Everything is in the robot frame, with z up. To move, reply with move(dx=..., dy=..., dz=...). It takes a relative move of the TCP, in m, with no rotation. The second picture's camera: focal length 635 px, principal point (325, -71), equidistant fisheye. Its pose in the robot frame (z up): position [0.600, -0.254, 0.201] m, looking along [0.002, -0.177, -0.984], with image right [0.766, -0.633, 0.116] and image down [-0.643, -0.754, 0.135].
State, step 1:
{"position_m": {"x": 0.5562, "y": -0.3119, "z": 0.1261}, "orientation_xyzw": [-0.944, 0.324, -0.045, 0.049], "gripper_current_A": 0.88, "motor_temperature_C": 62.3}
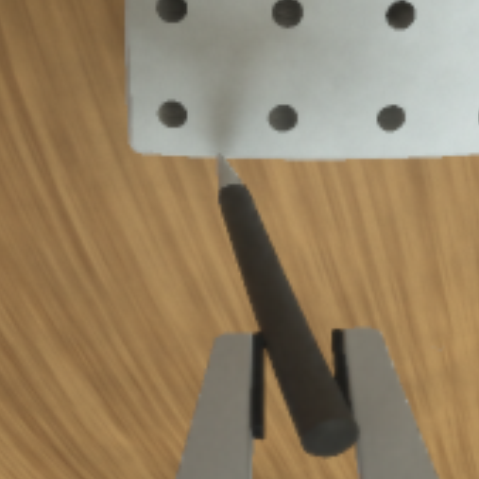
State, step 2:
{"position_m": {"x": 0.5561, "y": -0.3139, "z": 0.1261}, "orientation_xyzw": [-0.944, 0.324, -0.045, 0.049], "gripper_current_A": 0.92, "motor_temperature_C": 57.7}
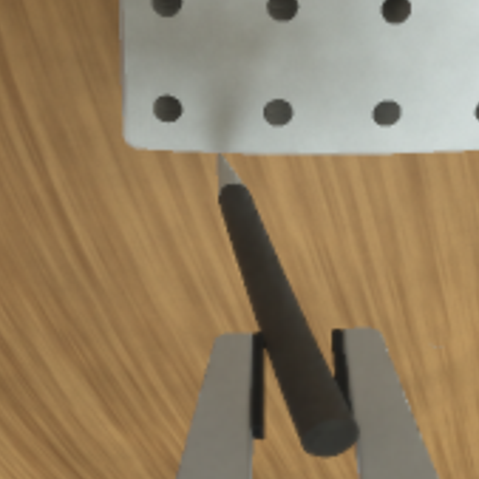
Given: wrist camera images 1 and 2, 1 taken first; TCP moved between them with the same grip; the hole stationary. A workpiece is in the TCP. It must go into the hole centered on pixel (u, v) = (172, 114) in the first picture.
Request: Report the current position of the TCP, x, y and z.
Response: {"x": 0.5561, "y": -0.3139, "z": 0.1261}
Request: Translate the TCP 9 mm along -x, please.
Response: move(dx=-0.0090, dy=0.0000, dz=0.0000)
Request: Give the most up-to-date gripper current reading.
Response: 0.92 A
